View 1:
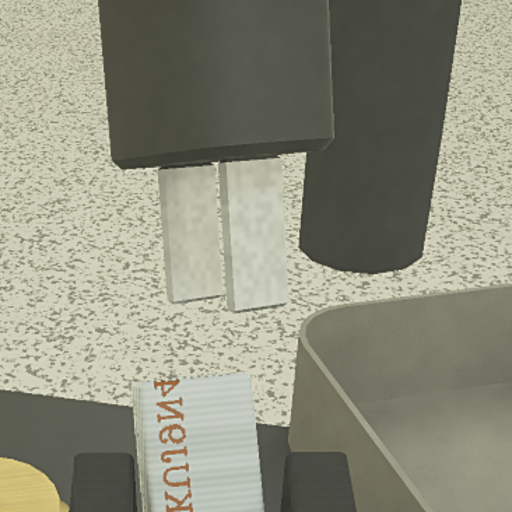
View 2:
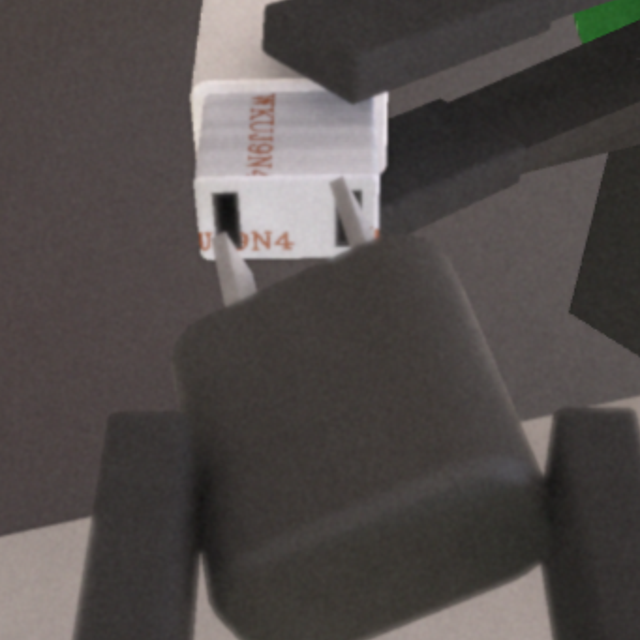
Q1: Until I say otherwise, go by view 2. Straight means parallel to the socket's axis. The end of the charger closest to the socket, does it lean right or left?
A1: It leans left.

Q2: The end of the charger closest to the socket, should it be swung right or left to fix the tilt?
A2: It should be swung right.

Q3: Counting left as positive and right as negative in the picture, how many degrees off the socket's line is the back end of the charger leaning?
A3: -11°

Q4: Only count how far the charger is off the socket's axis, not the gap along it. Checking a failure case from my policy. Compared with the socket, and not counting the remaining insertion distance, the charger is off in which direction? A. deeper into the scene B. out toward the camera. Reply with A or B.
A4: B

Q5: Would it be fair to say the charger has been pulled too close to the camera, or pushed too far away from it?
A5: pulled

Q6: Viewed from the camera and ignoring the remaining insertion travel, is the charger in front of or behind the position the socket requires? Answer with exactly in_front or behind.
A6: in_front

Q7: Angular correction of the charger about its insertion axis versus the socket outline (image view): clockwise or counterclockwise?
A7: clockwise

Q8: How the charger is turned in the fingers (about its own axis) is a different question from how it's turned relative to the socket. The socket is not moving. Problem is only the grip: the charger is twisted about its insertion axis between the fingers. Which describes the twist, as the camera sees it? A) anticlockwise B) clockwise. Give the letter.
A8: A
